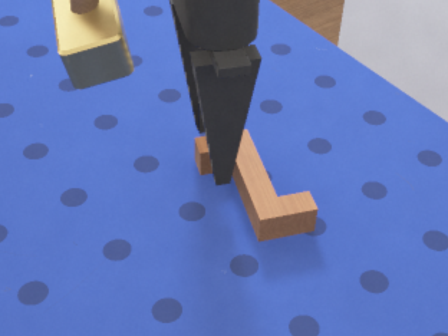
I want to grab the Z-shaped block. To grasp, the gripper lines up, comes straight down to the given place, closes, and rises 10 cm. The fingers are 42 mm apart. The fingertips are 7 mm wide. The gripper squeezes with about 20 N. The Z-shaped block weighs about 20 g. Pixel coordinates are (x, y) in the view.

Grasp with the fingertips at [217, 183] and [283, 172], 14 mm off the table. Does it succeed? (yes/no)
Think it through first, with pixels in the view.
Way in: clear.
The fingers overlap it by 5 mm from their tips.
Width at the pads: 14 mm
Once gripped, the pads press on it head-on.
Weight: about 20 g
Center of mass: [252, 182], 0 mm horizontally from the middle of where it's gripped
The pads can hold that.
Answer: yes
